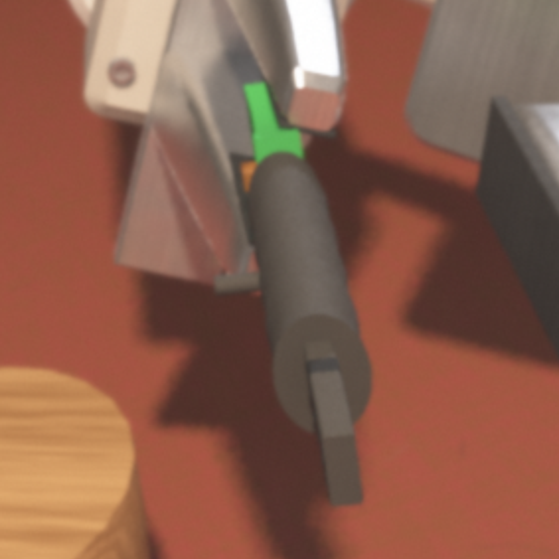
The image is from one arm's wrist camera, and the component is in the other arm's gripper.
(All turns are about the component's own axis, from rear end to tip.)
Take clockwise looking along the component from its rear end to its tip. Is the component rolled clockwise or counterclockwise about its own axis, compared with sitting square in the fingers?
clockwise
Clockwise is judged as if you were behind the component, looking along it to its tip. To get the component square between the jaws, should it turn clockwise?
no
